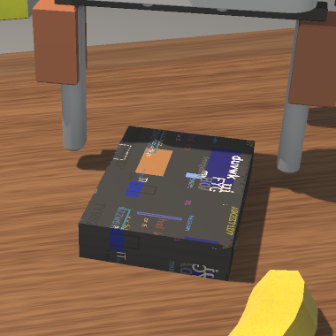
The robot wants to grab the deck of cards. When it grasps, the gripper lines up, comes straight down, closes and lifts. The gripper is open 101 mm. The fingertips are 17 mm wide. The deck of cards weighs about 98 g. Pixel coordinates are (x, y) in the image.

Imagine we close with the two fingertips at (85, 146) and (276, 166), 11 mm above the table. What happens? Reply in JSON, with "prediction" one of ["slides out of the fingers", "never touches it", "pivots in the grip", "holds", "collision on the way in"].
{"prediction": "holds"}
